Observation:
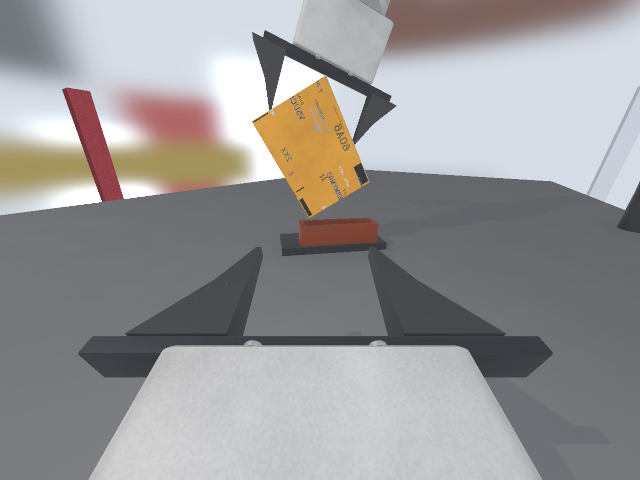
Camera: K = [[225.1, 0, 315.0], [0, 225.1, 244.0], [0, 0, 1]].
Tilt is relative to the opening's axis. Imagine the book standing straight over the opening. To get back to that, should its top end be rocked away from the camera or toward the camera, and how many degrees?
Away from the camera, 11 degrees.

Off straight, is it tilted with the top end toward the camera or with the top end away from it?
Top toward

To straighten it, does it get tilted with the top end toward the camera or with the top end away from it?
Top away

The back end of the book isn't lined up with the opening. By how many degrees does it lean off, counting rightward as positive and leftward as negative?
-28°

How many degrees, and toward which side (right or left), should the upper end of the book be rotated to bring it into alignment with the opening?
28° to the right

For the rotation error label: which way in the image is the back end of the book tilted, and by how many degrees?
Left, 28°

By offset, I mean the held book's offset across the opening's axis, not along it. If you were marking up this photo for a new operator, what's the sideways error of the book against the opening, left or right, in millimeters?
Left, 2.5 mm

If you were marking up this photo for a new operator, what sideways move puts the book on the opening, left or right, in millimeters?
Right, 2.5 mm
